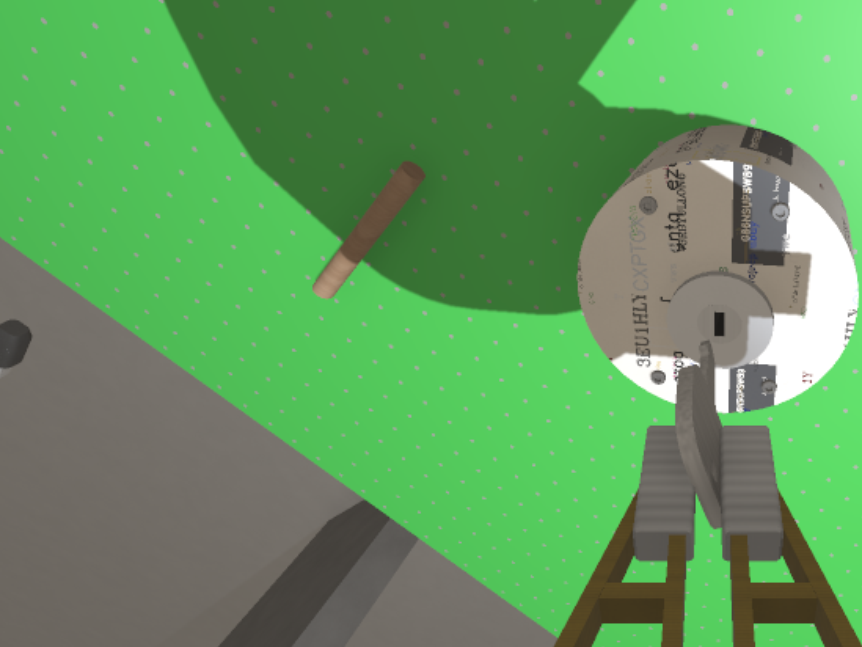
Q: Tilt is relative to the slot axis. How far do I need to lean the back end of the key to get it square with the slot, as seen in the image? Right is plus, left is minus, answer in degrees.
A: -7.8°

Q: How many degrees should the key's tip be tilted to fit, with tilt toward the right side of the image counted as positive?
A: 7.8°

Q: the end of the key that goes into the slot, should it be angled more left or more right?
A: right

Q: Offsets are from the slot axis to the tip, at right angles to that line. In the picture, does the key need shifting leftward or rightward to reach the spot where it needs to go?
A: It needs shifting rightward.

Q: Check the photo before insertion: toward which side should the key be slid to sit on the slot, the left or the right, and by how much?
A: The right, 2 mm

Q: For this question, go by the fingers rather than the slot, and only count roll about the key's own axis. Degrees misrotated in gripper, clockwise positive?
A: -16.9°

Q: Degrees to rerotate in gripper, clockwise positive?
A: +16.9°

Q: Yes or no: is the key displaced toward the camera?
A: Yes

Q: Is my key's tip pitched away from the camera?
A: Yes.

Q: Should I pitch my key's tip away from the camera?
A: No.

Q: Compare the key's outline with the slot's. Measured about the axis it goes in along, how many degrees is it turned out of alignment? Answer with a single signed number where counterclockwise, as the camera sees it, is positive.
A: +16.9 degrees
